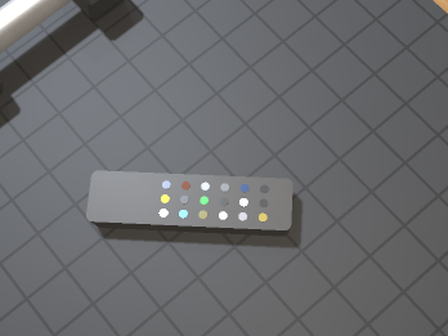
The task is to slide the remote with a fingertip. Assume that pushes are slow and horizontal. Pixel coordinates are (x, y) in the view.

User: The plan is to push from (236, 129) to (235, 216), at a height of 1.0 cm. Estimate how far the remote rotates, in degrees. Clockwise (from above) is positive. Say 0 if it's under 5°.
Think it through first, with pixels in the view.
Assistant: In the view, it goes mostly down.
The center of mass is at (191, 203).
The push's line passes right of the center of mass.
Pushing down, right of the center of mass, turns it clockwise.
Answer: 24
